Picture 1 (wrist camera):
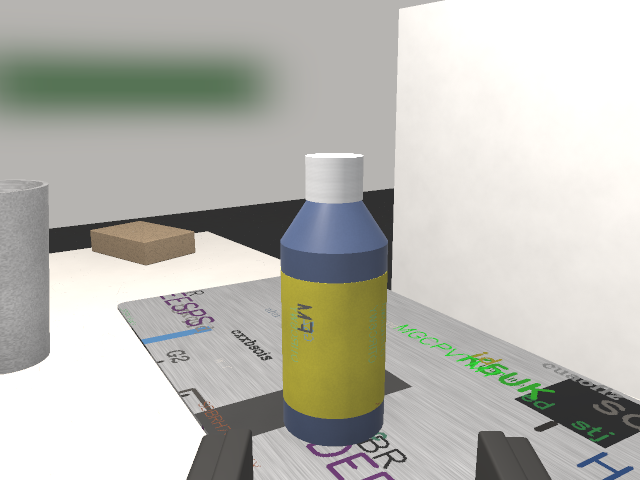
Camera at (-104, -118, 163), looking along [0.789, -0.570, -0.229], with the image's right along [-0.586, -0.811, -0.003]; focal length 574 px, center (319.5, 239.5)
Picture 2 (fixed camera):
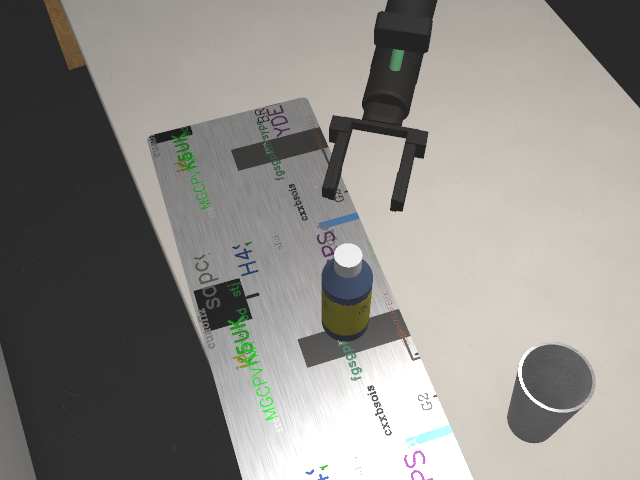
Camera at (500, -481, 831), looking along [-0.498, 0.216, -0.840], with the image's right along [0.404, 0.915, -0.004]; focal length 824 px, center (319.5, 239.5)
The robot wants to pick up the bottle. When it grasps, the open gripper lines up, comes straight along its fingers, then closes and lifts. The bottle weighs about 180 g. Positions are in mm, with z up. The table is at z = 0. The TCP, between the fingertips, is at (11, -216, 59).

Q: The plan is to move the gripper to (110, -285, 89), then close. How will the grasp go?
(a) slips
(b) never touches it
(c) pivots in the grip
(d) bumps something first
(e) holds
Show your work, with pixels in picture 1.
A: Open fingertips: (273, 259) and (408, 260)
Their height above the table: 89 mm
Way in: clear.
The fingers overlap it by 21 mm from their tips.
Width at the pads: 50 mm
Once gripped, the pads press on it about 15° from head-on.
Weight: about 180 g
Center of mass: (333, 314)
The pads can hold that.
Answer: e

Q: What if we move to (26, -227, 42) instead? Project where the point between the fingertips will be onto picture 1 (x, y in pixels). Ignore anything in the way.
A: (357, 476)

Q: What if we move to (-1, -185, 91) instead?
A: (298, 415)

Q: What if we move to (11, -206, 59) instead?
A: (336, 478)
